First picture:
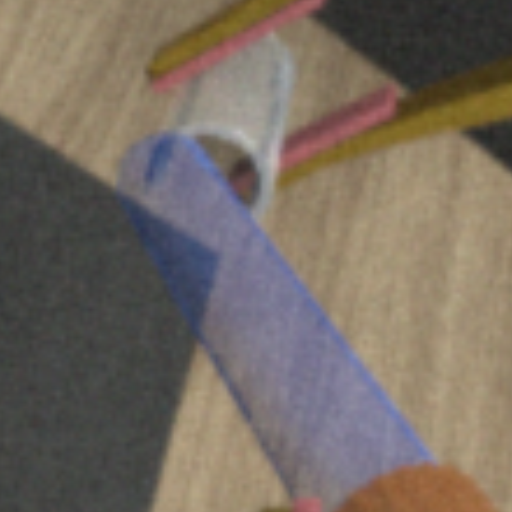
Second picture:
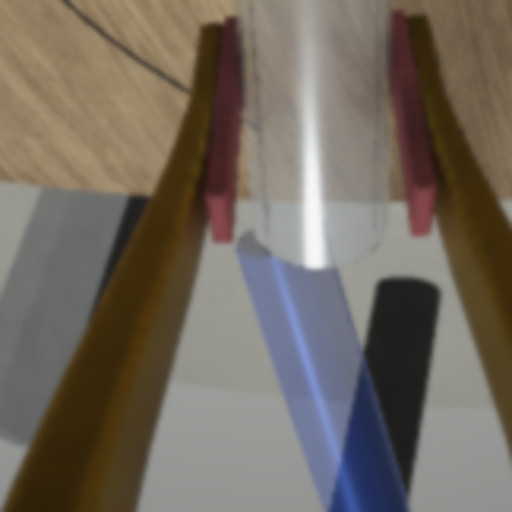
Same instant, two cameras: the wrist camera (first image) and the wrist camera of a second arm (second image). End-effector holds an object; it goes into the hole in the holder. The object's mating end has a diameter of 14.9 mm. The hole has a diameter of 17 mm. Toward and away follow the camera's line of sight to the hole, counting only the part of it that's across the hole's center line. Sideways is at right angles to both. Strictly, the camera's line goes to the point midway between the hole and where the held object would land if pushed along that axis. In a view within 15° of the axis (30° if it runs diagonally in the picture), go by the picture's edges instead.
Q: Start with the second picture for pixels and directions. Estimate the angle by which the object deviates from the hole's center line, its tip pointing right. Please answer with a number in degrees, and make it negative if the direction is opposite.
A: -13

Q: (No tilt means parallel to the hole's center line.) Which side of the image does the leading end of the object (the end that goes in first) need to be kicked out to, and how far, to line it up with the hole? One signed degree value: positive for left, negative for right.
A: -13°

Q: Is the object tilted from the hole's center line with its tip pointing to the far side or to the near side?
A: Far side

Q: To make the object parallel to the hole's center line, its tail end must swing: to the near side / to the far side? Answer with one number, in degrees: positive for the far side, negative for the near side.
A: 22

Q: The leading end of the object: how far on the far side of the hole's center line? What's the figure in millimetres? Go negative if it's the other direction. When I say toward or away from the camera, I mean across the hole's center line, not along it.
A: 3.8

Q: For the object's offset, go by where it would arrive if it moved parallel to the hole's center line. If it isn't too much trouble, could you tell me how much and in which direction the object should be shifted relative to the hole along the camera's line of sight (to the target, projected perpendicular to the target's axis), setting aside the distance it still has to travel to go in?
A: 3.8 mm toward the camera

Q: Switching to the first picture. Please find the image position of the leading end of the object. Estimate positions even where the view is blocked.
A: (160, 174)

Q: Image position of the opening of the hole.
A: (208, 183)

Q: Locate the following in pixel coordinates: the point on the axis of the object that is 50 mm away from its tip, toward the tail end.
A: (269, 341)

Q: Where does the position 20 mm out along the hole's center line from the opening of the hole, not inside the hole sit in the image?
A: (190, 244)

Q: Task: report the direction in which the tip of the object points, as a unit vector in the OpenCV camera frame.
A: [-0.40, -0.45, 0.80]

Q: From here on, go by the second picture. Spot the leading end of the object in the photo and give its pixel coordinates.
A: (278, 232)

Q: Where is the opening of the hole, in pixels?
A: (320, 223)

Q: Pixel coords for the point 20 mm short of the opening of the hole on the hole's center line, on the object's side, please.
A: (323, 307)

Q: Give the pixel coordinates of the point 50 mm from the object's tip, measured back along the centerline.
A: (352, 465)

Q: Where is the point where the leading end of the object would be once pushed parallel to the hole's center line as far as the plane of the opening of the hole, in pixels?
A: (277, 209)

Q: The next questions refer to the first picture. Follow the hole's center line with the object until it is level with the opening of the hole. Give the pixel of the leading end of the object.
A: (165, 160)

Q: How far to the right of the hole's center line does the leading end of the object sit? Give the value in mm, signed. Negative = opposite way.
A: -7.6
